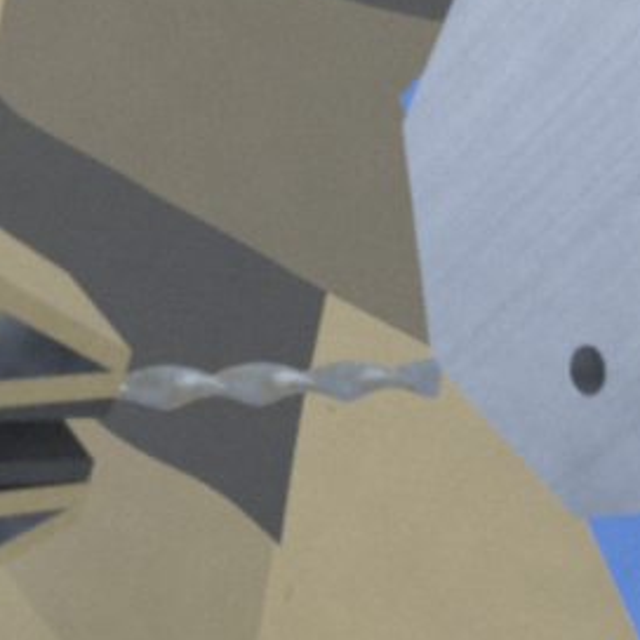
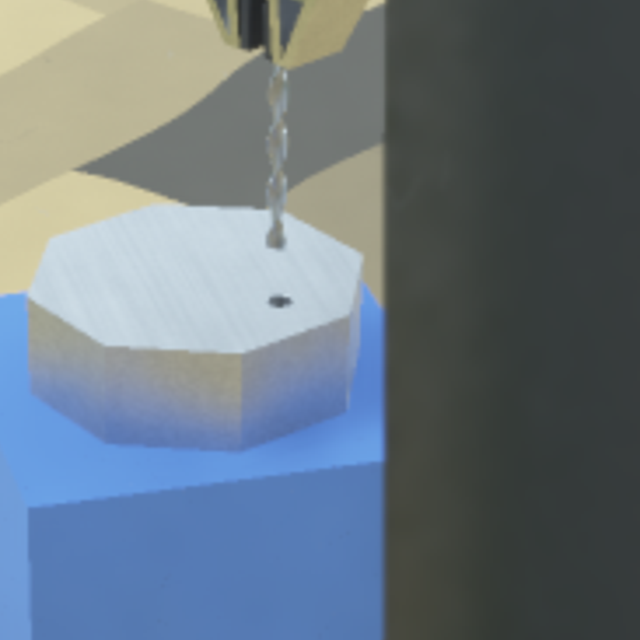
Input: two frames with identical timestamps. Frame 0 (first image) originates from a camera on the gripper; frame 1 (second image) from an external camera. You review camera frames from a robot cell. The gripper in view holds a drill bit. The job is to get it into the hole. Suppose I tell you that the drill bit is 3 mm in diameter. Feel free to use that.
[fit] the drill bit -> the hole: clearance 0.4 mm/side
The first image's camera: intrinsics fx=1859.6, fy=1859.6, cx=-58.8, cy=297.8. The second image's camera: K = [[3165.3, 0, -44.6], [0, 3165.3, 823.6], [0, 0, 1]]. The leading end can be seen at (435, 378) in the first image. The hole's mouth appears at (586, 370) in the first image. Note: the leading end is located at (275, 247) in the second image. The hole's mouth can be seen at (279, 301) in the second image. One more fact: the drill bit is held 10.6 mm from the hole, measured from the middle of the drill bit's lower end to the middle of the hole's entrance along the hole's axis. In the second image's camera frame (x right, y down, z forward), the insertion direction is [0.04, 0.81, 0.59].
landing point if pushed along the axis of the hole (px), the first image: (547, 373)
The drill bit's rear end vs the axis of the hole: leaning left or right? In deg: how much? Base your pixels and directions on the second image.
left, 0.2°
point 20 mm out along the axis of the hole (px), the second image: (282, 175)
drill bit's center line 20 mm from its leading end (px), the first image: (203, 386)
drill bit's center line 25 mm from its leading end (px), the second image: (278, 83)
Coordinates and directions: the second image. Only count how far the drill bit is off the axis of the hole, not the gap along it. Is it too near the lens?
Yes
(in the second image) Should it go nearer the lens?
No
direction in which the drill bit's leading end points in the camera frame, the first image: [0.91, -0.01, 0.41]
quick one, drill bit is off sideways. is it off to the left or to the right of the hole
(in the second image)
to the left
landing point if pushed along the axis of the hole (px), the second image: (274, 313)
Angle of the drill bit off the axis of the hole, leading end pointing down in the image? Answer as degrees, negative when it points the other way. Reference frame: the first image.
0.2
